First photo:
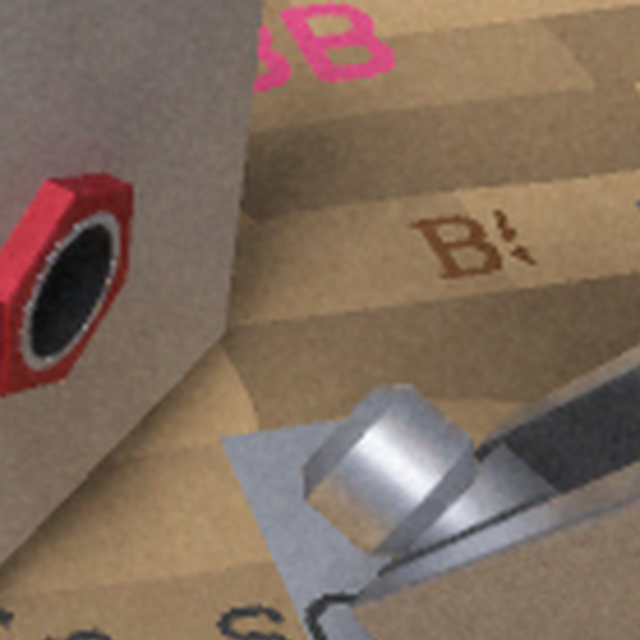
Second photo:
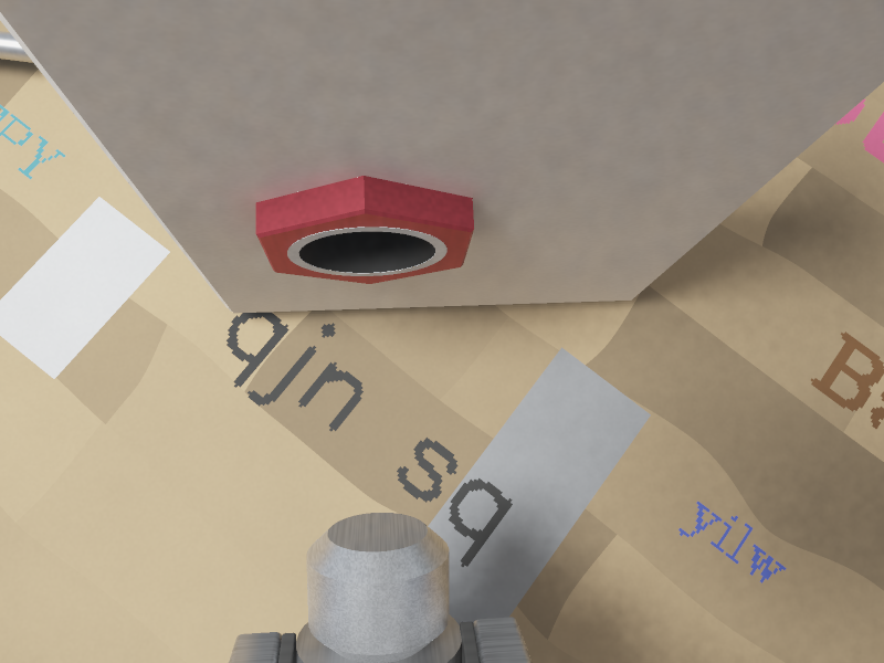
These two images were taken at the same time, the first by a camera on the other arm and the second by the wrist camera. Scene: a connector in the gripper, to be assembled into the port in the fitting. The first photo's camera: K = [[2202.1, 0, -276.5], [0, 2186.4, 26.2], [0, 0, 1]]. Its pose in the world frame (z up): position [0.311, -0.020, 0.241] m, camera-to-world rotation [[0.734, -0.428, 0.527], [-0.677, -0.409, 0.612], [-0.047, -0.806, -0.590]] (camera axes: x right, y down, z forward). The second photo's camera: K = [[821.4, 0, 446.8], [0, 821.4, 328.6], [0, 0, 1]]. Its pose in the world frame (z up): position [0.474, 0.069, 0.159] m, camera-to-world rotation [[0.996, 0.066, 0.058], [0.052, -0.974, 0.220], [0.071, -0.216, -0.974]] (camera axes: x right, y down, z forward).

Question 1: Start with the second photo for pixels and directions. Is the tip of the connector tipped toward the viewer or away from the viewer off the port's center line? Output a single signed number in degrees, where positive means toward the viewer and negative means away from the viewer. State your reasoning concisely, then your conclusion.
If it were straight, the connector would be seen about 91° from end-on
It's seen about 112° from end-on
Its rear end leans 112 - 91 = 21° away from the viewer, so its tip points toward the viewer
Answer: 21

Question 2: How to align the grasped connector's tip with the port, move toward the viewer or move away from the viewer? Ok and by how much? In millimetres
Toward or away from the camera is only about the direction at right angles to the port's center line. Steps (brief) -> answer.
The second photo: tip at (377, 531), port at (367, 253)
The first photo: tip at (338, 426), port at (71, 291)
Let g be the gap along the axis, d the offset away from the second photo's camera, and s the offset to the right in the second photo
s ≈ 0.1 mm
In the second photo it looks 34.1 mm out along the axis: 0.95 g + 0.3 d = 34.1
In the first photo it looks -0.2 mm across the axis (down is positive): 0.68 d - 0.73 s = -0.2
Solving: g = 36.0 mm, d = -0.2 mm
Answer: 0.2 mm away

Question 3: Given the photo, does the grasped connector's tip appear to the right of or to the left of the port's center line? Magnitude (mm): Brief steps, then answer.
Tip at (377, 531), port at (367, 253)
Gap along the axis ≈ 35.9 mm
Pushed straight in, it lands at (368, 253)
Its miss has a component of 1.0 px to the right
Scale that way ≈ 7.56 px/mm
Offset = 1.0 / 7.56 = 0.1 mm
Answer: 0.1 mm right

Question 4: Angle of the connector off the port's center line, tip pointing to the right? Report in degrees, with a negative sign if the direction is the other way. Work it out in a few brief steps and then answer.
Tip at (377, 531)
10 mm back along its center line: (379, 606)
If it were straight, that would be at (380, 616)
The difference has a component of 1.0 px to the left
At about 8.16 px/mm, that's 1.0 / 8.16 = 0.1 mm
Its rear end leans asin(0.1 / 10) = 1° that way, so its tip points to the right
Answer: 1
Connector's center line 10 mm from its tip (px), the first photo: (410, 488)
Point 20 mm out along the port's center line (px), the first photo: (215, 364)
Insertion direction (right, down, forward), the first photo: [-0.75, -0.36, 0.55]
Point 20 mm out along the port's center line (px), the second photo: (372, 403)
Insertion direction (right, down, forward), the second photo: [-0.05, -0.98, 0.21]
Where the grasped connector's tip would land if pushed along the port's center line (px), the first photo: (72, 290)

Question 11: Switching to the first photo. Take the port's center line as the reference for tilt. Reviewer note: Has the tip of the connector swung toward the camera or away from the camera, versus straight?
The tip has swung 15° toward the camera.

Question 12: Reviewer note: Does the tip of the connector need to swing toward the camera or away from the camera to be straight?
The tip needs to swing 15° away from the camera.
